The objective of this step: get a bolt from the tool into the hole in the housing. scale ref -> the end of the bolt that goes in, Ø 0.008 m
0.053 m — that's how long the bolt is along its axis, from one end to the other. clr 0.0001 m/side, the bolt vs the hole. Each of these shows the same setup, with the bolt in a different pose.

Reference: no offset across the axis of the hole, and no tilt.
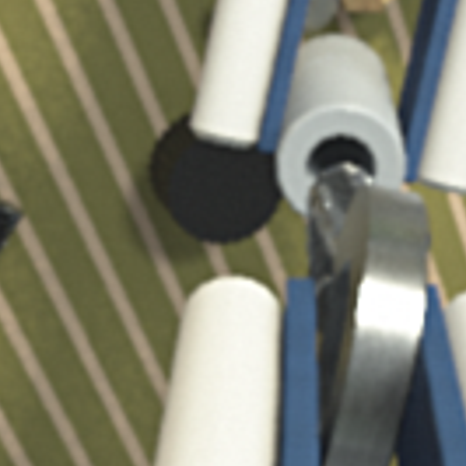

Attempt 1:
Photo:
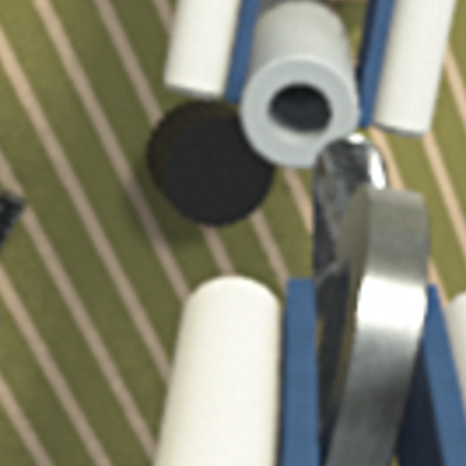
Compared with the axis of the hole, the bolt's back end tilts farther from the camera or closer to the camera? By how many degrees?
farther, 6°

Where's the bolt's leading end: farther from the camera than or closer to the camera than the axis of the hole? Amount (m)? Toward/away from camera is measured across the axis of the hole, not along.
closer, 0.002 m

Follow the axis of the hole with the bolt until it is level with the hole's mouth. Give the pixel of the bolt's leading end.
(342, 98)

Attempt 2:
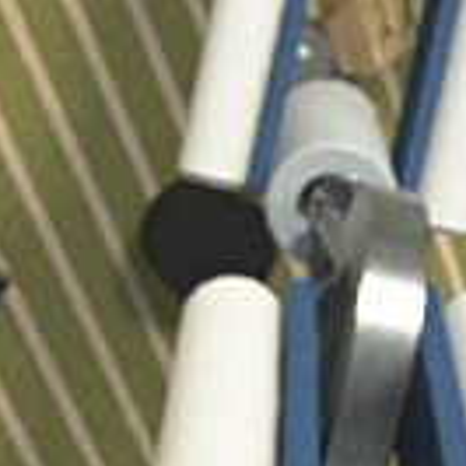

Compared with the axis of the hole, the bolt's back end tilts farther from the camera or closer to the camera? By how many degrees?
farther, 2°

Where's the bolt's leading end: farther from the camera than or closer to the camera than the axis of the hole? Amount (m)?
closer, 0.001 m

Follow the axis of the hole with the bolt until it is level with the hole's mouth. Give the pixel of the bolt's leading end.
(342, 197)

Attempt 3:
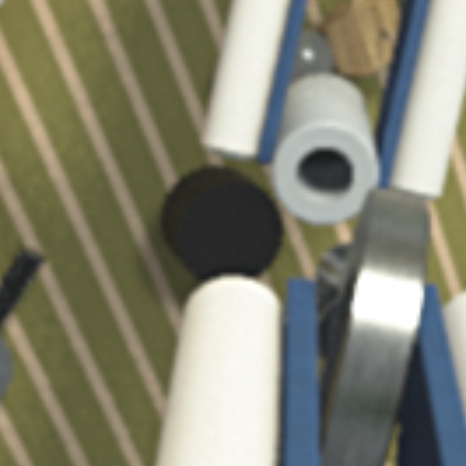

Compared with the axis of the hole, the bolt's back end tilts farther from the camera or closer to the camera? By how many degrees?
closer, 9°

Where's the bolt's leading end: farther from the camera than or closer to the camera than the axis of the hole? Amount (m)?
0.000 m

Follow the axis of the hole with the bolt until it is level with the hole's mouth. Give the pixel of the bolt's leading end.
(341, 171)

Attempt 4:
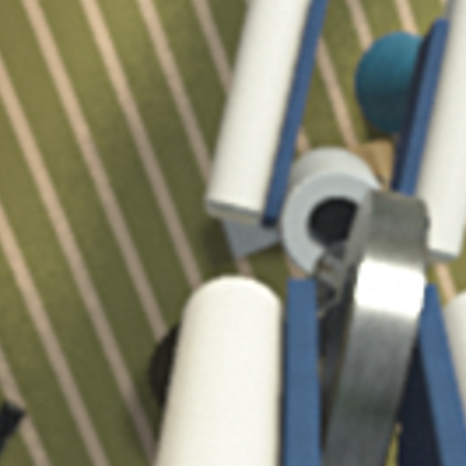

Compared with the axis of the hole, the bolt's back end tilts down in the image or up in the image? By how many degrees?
down, 1°

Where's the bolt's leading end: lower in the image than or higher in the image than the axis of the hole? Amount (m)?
lower, 0.001 m

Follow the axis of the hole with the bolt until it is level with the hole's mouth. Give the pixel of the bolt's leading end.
(336, 236)

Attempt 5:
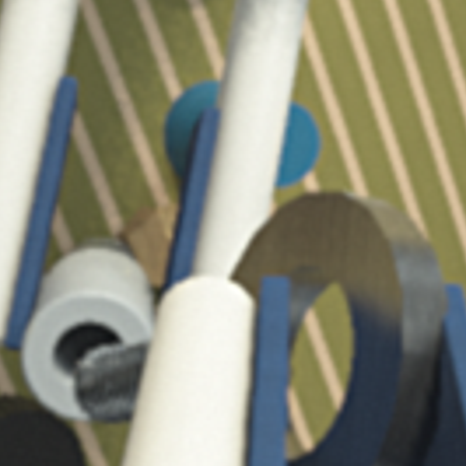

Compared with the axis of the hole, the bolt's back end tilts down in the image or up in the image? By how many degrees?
up, 13°

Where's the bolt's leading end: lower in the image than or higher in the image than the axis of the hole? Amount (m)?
lower, 0.001 m

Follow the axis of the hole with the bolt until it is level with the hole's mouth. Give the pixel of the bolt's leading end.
(108, 361)

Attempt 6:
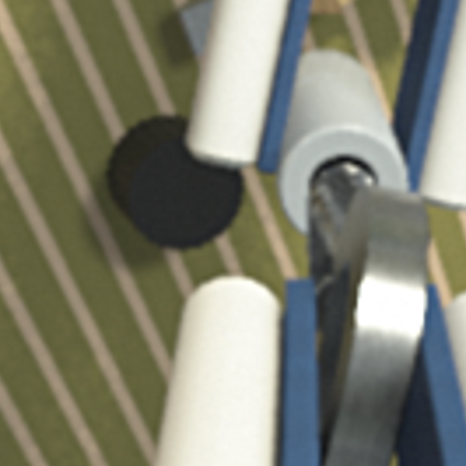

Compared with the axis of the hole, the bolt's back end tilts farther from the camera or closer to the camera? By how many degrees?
closer, 1°

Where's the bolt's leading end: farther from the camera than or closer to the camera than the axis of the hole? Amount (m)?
closer, 0.002 m

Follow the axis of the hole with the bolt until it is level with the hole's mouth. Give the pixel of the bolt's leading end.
(336, 171)

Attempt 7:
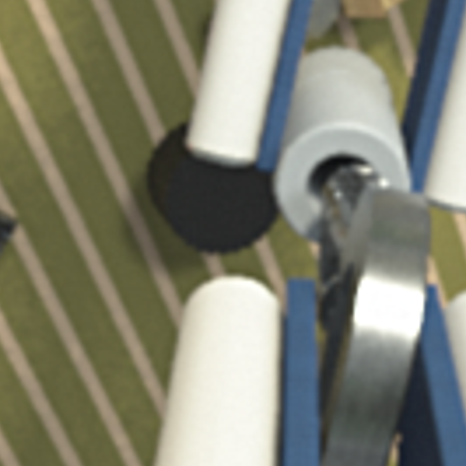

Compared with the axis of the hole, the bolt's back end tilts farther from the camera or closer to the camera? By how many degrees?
0°

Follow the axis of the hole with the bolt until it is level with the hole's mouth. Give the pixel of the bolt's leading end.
(356, 187)
